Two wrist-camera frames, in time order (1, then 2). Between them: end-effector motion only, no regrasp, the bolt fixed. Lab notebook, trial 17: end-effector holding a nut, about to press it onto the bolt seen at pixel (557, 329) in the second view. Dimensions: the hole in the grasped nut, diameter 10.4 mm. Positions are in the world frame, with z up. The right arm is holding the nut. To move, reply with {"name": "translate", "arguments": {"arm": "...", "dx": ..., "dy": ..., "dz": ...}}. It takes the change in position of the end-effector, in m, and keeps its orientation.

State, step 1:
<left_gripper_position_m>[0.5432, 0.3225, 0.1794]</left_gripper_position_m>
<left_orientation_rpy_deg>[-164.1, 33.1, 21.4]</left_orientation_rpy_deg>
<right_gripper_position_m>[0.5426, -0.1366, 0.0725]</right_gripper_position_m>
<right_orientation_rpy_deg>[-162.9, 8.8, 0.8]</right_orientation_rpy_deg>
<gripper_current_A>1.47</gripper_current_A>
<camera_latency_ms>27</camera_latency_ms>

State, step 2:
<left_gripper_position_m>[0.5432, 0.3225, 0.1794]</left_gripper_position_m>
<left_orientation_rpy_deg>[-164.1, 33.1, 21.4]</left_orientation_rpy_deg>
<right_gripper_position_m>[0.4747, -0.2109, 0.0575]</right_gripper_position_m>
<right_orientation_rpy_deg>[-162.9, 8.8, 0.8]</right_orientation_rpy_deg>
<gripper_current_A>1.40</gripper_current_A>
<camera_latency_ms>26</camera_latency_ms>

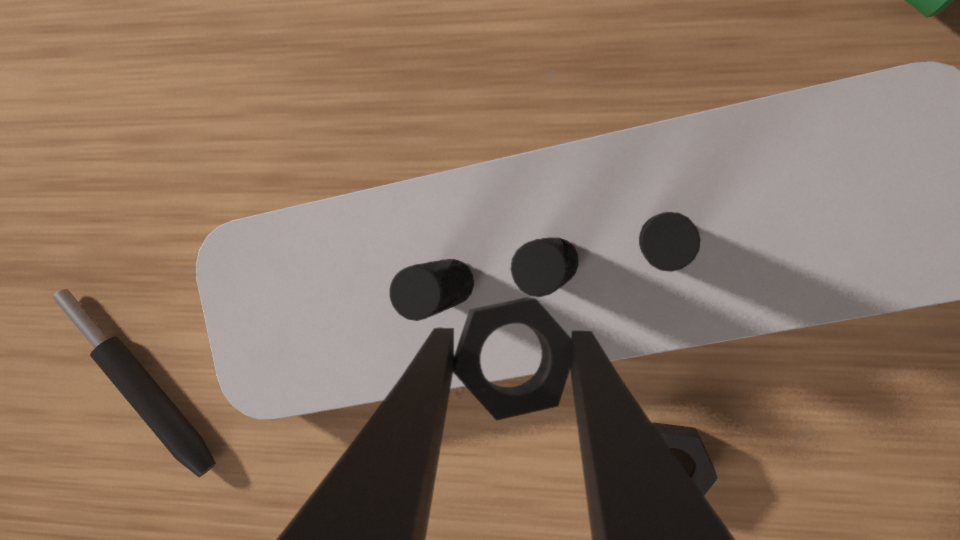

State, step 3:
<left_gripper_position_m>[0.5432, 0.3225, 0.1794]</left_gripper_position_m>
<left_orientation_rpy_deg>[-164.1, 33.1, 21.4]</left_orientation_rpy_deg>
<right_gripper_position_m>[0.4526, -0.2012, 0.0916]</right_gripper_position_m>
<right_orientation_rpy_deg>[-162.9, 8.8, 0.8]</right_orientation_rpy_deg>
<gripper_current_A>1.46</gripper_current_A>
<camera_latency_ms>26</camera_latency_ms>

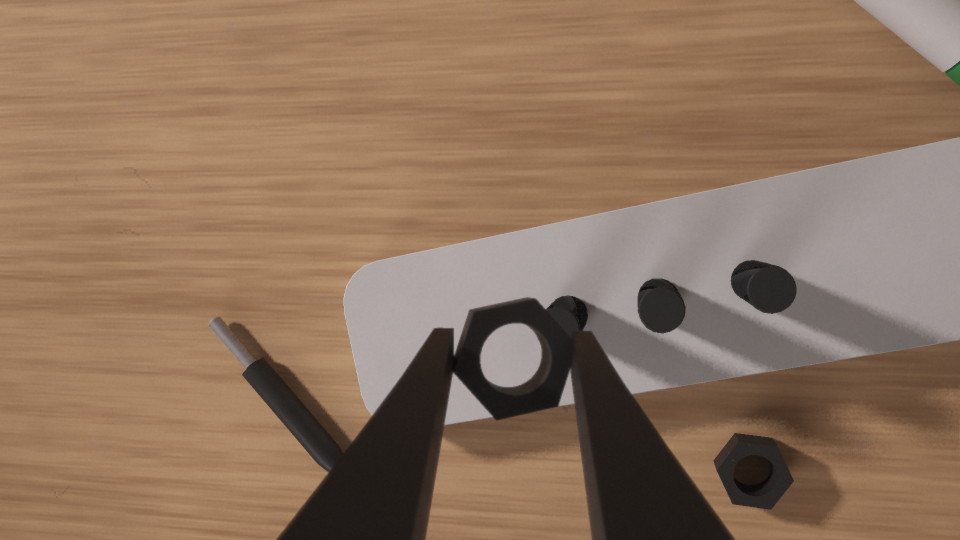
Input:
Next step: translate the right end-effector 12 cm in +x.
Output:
{"name": "translate", "arguments": {"arm": "right", "dx": 0.1200, "dy": 0.0000, "dz": 0.0000}}
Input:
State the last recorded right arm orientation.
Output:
[-162.9, 8.8, 0.8]
